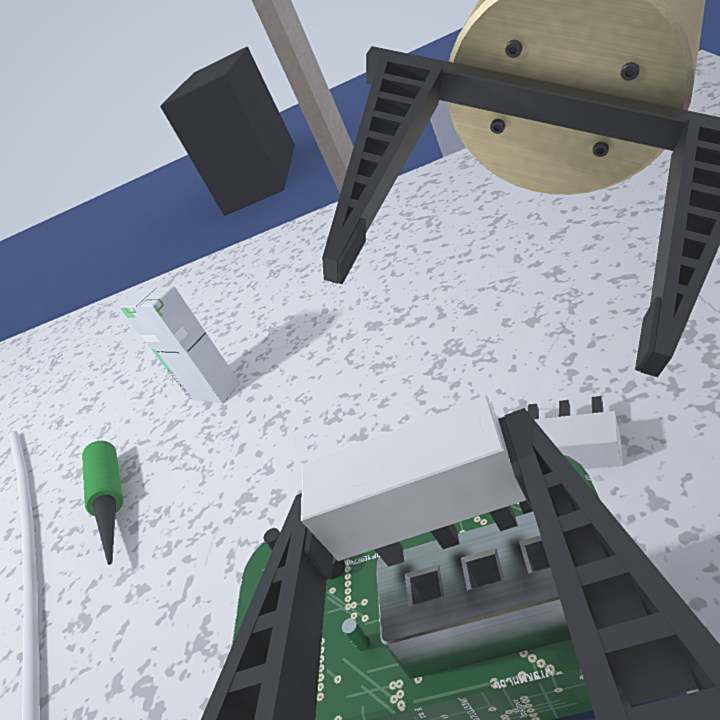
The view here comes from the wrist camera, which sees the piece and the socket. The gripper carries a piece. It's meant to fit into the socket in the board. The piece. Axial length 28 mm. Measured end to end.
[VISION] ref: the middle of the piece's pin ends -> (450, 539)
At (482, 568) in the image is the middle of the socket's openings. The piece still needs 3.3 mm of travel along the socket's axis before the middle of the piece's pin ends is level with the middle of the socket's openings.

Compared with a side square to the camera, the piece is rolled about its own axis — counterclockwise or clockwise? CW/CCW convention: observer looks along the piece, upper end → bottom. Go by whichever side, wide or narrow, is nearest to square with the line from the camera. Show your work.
Across its bottom, its midline runs from (387, 559) to (515, 518)
Square to the camera, that would run from (393, 578) to (505, 500)
So it's rolled about 20° clockwise
=> clockwise
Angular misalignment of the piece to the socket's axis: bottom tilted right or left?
right
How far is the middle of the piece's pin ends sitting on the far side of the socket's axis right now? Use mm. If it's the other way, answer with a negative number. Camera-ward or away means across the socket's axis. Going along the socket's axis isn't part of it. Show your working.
Bottom at (450, 539), socket at (482, 568)
Gap along the axis ≈ 3.3 mm
Pushed straight in, it lands at (454, 548)
Its miss has a component of 30.3 px farther from the camera
Scale that way ≈ 4.26 px/mm
Offset = 30.3 / 4.26 = 7.1 mm
=> +7.1
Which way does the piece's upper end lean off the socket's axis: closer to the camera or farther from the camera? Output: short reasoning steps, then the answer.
If it were straight, the piece would be seen about 39° from end-on
It's seen about 36° from end-on
Its upper end leans 39 - 36 = 3° closer to the camera, so its bottom points farther from the camera
=> closer
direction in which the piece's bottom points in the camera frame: [0.44, 0.68, 0.58]
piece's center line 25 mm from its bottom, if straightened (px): (406, 457)
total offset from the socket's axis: 7.7 mm
